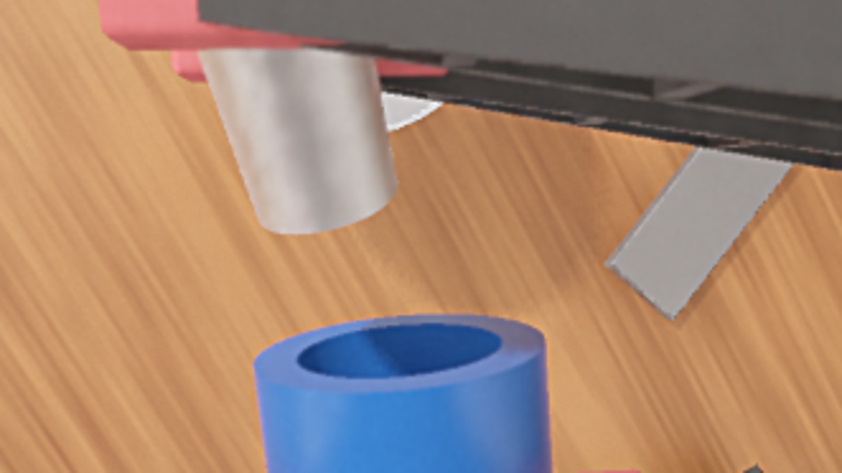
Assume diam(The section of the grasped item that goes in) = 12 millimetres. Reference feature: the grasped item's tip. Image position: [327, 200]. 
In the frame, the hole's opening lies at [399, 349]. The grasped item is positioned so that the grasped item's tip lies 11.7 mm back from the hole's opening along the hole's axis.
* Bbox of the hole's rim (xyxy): [296, 323, 502, 378]
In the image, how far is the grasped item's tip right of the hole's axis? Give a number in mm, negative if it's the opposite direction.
-3.9
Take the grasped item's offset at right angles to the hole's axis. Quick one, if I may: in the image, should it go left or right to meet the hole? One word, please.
right
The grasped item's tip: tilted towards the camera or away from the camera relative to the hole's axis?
Away
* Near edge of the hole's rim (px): [404, 377]
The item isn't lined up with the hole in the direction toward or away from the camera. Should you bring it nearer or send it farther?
Farther
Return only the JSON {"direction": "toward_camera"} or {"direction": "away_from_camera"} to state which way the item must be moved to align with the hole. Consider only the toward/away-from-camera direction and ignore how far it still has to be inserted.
{"direction": "away_from_camera"}
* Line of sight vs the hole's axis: 75.4°
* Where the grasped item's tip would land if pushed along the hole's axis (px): [345, 369]
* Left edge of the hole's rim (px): [296, 359]
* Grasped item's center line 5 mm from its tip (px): [308, 129]
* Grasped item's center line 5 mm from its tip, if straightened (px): [319, 123]
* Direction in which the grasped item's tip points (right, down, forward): [0.21, 0.81, 0.55]
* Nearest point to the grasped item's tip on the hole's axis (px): [384, 186]
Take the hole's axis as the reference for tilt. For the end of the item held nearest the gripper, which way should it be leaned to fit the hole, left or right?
right
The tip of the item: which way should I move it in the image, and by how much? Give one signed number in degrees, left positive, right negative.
8.4°
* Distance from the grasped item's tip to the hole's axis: 5.7 mm
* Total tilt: 17.1°
